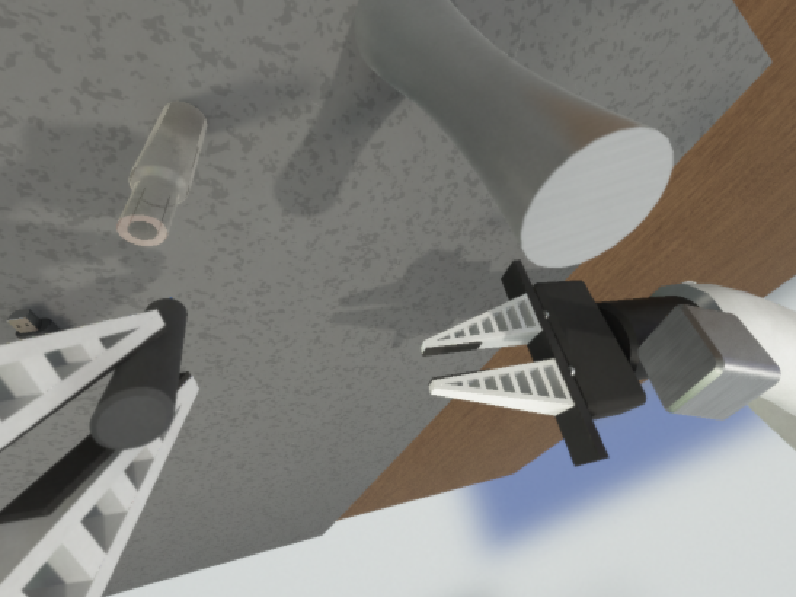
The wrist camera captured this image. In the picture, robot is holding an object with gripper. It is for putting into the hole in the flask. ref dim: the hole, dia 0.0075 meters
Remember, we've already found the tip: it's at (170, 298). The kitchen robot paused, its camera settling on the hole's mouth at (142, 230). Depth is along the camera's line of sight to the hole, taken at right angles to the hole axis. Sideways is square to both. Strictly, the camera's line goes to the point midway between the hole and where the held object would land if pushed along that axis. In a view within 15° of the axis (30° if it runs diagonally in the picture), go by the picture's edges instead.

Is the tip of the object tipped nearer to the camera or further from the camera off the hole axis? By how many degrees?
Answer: further, 34 degrees
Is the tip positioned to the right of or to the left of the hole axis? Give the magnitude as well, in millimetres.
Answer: right, 12.3 mm
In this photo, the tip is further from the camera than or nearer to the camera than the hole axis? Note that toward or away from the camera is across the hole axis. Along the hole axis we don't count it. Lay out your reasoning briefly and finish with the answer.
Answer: Tip at (170, 298), hole at (142, 230)
Gap along the axis ≈ 1.7 mm
Pushed straight in, it lands at (171, 295)
Its miss has a component of 58.6 px further from the camera
Scale that way ≈ 2.17 px/mm
Offset = 58.6 / 2.17 = 27.0 mm
Final answer: further
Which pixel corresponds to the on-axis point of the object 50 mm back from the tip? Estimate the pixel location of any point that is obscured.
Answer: (154, 351)
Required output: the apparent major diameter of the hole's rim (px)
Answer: 32 px
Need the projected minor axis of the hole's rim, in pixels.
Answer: 18 px
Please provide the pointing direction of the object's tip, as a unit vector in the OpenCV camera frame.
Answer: [-0.54, -0.15, 0.83]
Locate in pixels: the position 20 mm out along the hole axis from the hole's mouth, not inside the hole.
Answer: (125, 277)
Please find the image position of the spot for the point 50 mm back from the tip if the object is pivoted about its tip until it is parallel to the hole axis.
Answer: (135, 443)
